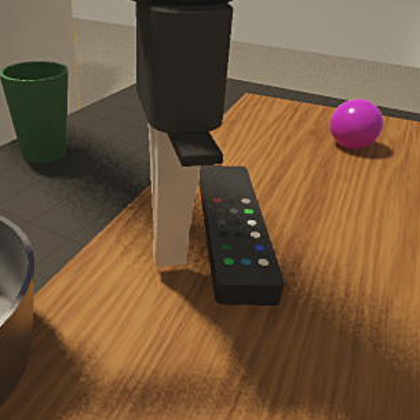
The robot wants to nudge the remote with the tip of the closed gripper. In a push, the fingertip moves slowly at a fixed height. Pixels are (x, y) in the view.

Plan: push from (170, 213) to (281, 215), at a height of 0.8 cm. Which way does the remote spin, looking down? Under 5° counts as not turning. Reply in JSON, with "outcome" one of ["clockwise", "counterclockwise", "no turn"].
{"outcome": "clockwise"}
